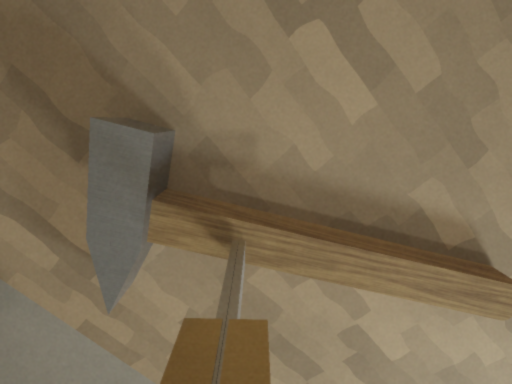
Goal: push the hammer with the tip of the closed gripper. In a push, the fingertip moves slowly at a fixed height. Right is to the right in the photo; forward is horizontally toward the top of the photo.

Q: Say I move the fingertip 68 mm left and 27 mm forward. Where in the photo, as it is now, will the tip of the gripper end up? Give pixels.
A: [119, 208]

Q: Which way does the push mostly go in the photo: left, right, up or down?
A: left

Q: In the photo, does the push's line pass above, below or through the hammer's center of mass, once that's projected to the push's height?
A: Through it

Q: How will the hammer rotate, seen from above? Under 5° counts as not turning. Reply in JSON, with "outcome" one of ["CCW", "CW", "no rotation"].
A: {"outcome": "no rotation"}
